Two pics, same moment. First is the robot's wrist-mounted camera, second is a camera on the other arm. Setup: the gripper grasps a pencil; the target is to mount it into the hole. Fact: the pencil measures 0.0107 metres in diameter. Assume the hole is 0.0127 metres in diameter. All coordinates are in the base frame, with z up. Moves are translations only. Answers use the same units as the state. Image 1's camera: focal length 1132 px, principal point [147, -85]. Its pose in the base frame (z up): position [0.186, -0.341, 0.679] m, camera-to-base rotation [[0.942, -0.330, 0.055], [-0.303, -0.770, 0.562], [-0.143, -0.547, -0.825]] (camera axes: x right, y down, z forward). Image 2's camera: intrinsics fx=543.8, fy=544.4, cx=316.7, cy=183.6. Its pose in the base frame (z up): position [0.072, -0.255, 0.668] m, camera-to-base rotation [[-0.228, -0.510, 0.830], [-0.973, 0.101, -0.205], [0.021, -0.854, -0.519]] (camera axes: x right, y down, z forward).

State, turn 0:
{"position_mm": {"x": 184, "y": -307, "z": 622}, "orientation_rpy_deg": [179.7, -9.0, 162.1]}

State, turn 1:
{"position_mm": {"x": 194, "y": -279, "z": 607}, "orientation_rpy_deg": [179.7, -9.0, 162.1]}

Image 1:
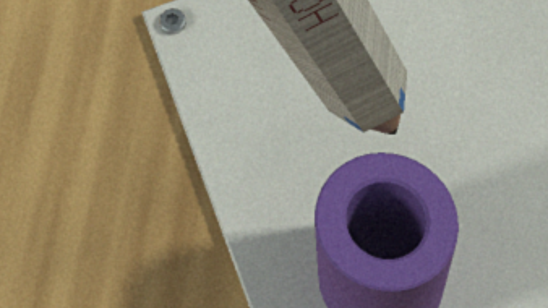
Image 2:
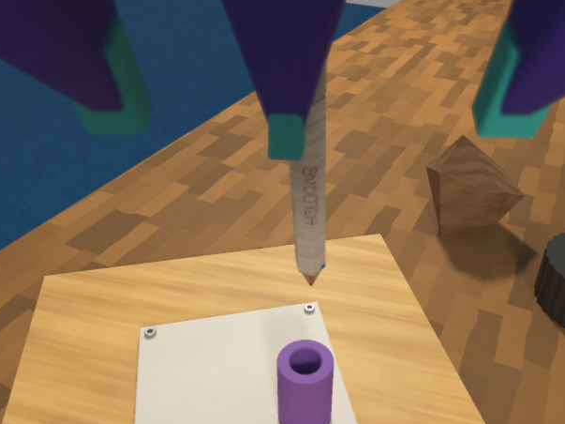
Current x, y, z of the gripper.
{"x": 194, "y": -279, "z": 607}

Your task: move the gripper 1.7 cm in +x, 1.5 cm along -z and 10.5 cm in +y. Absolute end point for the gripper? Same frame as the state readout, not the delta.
{"x": 211, "y": -174, "z": 592}

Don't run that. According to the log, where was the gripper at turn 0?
{"x": 184, "y": -307, "z": 622}

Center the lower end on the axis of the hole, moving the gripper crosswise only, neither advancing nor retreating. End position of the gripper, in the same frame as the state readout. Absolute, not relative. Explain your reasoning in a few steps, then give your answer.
Now at {"x": 194, "y": -279, "z": 607}
Move by {"x": 1, "y": 1, "z": 0}
x: 194 + 1 = 195
y: -279 + 1 = -278
z: 607 + 0 = 607
Answer: {"x": 195, "y": -278, "z": 607}
